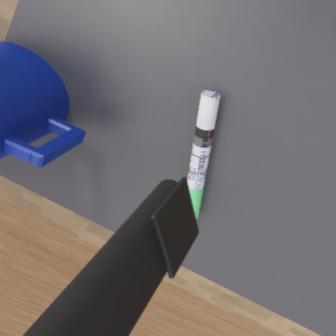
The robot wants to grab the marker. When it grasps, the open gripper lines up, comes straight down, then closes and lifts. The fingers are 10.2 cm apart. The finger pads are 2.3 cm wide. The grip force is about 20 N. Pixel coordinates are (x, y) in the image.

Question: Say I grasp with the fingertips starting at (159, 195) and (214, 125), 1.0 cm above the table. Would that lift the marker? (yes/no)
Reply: no
